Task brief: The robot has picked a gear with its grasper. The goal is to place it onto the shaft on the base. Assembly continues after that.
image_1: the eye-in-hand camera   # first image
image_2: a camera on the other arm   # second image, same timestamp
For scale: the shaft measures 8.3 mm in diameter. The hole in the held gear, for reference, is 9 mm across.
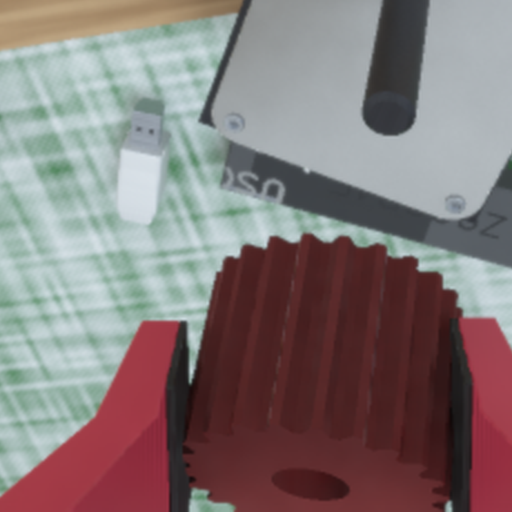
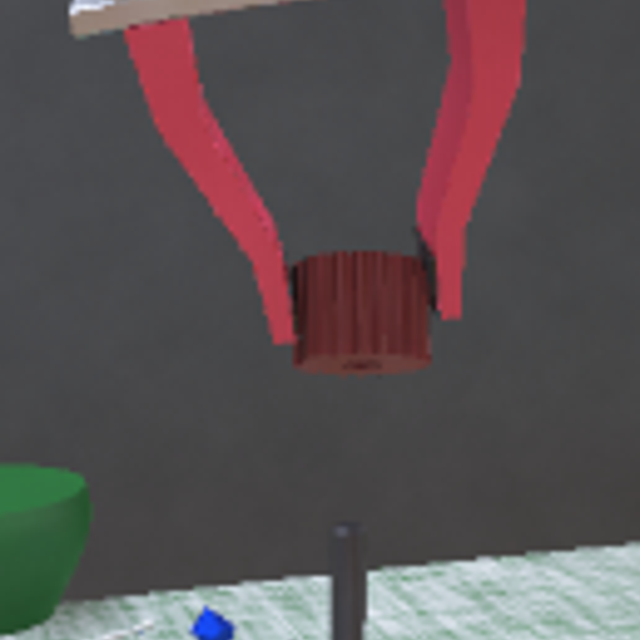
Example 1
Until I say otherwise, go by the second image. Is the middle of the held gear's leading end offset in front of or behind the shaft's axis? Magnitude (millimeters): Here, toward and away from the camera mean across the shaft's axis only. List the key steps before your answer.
The second image: leading end at x=361, y=365, shaft at x=348, y=525
The first image: leading end at x=337, y=300, shaft at x=388, y=118
Let g be the gap along the axis, d the offset away from the second image's camera, and s the offset to the right in the second image
s ≈ 2.8 mm
In the second image it looks 36.6 mm out along the axis: 0.97 g + 0.26 d = 36.6
In the first image it looks 23.4 mm out along the axis: 0.59 g + 0.81 d + 0.01 s = 23.4
Solving: g = 37.3 mm, d = 1.7 mm
=> Behind, 1.7 mm
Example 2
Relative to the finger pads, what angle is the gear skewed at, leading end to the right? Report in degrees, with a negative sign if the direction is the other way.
-9
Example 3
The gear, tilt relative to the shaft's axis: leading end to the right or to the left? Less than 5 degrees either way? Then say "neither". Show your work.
Leading end at x=361, y=365
20 mm back along its center line: x=359, y=279
If it were straight, that would be at x=361, y=277
The difference has a component of 1.5 px to the left
At about 4.46 px/mm, that's 1.5 / 4.46 = 0.3 mm
Its back end leans asin(0.3 / 20) = 1° that way, so its leading end points to the right
=> neither
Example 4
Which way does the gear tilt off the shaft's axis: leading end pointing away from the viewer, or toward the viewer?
Toward
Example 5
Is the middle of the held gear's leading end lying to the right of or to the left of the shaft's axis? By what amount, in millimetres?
Right, 2.8 mm
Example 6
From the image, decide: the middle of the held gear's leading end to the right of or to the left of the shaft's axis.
Right
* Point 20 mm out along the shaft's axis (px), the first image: x=374, y=203
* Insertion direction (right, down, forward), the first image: [0.14, -0.49, 0.86]
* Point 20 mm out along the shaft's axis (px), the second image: x=349, y=441
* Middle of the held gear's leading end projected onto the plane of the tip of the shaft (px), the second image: x=360, y=524
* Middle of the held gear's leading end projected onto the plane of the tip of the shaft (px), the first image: x=368, y=124
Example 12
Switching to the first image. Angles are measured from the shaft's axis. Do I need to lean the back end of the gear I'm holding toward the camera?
Yes.
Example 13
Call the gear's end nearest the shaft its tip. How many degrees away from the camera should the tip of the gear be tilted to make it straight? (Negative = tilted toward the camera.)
17°
